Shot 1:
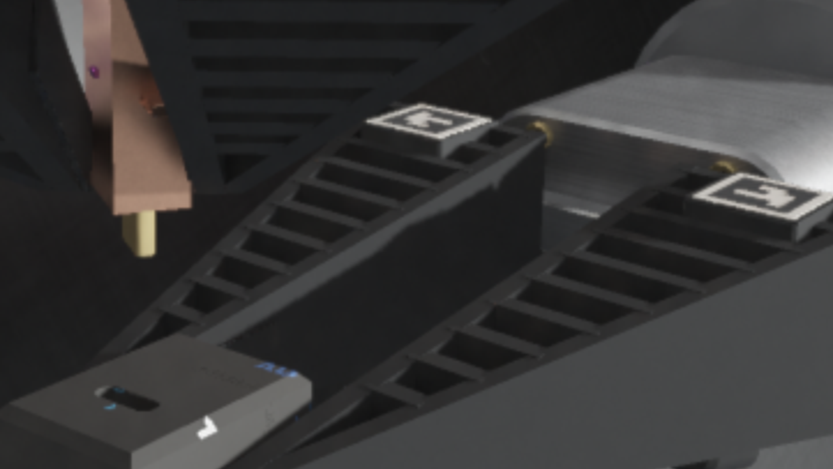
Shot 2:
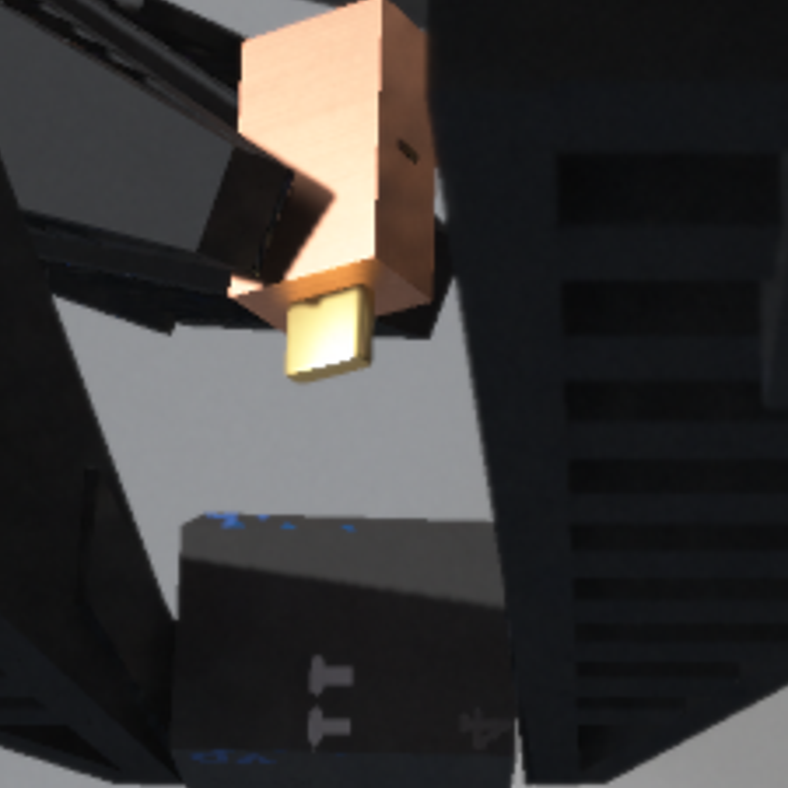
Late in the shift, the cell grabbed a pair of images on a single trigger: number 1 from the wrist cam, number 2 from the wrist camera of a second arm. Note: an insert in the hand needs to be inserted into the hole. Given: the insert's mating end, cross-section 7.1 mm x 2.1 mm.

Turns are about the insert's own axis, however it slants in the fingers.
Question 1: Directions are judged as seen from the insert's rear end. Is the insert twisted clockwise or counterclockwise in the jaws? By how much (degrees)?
Counterclockwise, 20.0°

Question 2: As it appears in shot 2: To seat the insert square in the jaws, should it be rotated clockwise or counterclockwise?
Counterclockwise

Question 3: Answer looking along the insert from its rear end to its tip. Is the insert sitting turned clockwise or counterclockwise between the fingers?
Counterclockwise
